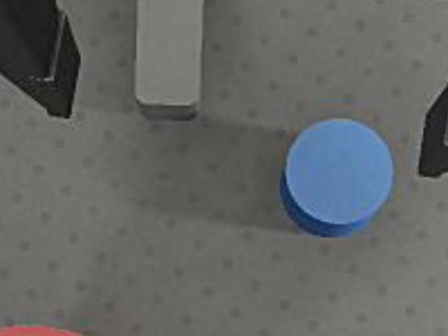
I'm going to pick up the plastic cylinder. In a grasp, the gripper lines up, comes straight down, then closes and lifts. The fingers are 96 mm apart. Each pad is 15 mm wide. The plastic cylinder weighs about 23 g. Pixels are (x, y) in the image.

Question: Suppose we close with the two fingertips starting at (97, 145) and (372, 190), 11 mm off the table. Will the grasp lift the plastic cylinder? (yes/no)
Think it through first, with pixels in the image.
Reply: Way in: a finger hits the plastic cylinder at (384, 156).
Answer: no
